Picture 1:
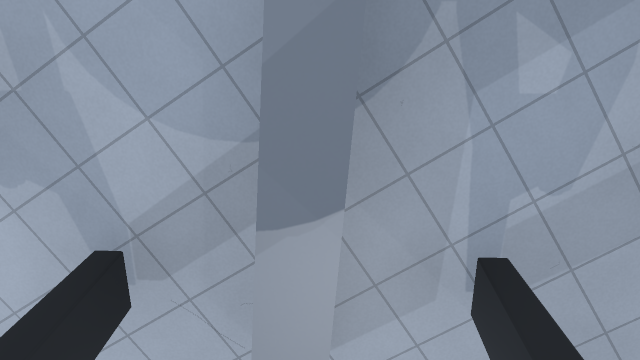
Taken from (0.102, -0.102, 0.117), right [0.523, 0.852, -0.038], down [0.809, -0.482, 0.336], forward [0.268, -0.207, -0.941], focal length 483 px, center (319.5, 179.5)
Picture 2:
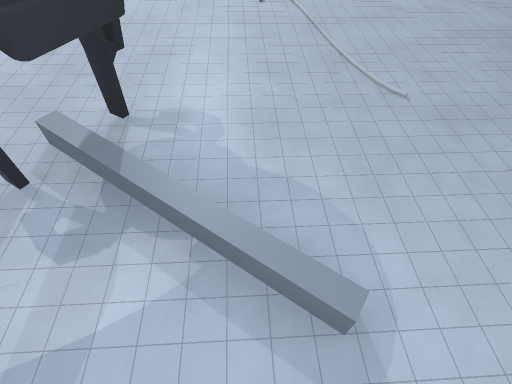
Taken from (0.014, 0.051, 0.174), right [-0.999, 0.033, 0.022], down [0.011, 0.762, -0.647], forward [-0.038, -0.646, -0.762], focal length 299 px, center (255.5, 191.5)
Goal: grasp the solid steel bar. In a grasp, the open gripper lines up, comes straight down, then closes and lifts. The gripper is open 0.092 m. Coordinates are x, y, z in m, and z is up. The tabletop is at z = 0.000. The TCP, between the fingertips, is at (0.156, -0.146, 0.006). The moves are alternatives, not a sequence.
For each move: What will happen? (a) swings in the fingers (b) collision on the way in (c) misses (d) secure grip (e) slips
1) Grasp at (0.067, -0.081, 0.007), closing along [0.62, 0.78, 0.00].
d
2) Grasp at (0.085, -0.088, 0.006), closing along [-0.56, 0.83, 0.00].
b
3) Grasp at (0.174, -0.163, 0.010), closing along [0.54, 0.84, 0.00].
a
